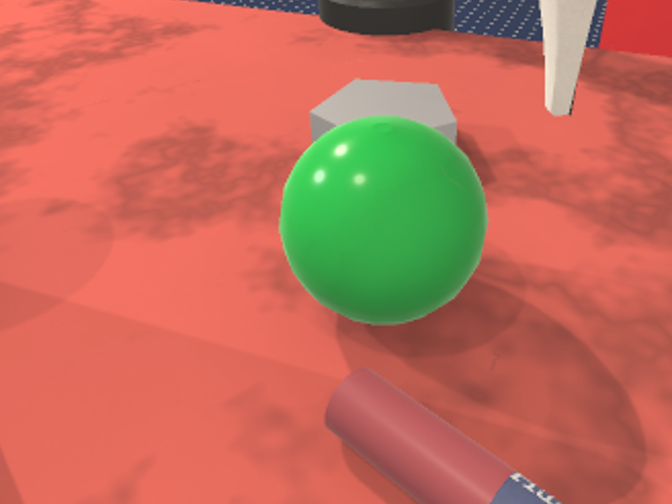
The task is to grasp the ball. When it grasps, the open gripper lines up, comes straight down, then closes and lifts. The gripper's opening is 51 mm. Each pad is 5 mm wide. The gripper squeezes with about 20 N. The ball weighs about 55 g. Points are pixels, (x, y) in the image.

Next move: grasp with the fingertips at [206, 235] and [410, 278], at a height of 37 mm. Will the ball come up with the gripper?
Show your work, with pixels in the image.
Way in: clear.
Between the pads: nothing. They close 2 mm to the side of it.
Answer: No.
